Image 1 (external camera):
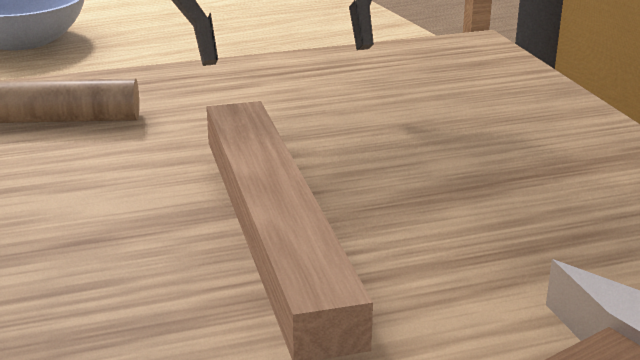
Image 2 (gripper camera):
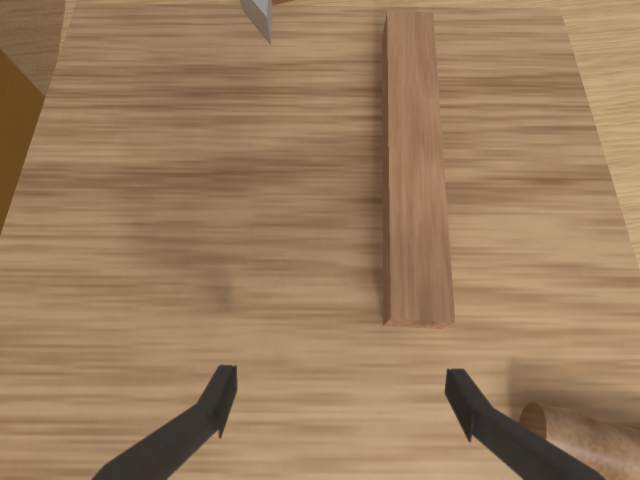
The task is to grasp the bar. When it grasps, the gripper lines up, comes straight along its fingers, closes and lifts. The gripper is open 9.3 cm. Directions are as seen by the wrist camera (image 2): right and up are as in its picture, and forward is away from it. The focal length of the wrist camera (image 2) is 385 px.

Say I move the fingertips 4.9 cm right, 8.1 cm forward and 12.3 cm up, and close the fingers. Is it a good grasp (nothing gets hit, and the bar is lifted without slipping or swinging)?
Yes

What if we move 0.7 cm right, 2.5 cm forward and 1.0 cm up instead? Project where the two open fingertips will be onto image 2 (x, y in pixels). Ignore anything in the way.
(261, 340) and (443, 343)

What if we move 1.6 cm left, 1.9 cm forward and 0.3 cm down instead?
(213, 369) and (401, 372)

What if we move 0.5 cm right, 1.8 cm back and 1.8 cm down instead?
(240, 440) and (473, 443)

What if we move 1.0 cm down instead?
(237, 399) and (445, 402)

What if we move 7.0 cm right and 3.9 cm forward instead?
(380, 351) and (549, 354)

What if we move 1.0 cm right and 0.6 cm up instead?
(259, 362) and (467, 366)
